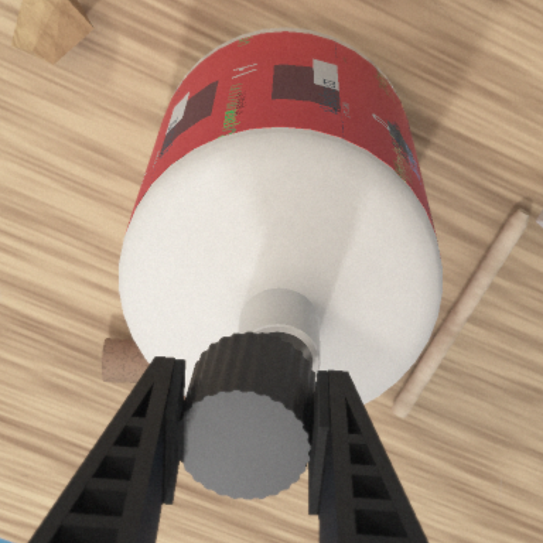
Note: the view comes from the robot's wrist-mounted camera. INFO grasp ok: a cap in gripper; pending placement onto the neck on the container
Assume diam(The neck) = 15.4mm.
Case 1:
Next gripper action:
Swing the cap's rear end 4° to the right and 2° nearer to the camera, pivoting on its leading end. Shift the cap 4 mm to the right. Then guide it straight on.

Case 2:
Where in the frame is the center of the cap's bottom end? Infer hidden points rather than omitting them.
(254, 385)

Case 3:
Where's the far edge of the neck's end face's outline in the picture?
(275, 398)

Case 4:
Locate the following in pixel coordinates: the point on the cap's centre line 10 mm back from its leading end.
(248, 419)

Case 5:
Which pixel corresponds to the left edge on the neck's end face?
(235, 360)

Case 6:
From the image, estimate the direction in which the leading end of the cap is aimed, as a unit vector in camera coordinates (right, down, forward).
[0.09, -0.58, 0.81]

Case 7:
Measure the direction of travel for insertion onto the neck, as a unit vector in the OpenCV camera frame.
[0.01, -0.55, 0.83]

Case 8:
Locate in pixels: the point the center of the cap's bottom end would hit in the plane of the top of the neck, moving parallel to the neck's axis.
(256, 360)
